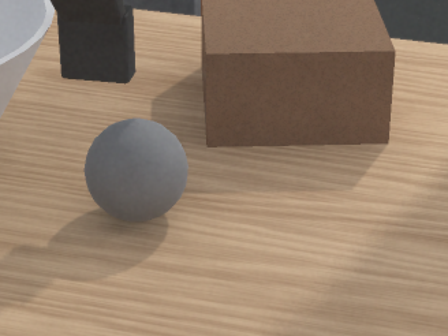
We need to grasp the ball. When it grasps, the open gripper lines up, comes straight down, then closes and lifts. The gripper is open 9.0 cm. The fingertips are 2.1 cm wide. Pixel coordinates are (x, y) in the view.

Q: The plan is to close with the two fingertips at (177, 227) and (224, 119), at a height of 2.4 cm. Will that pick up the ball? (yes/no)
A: no
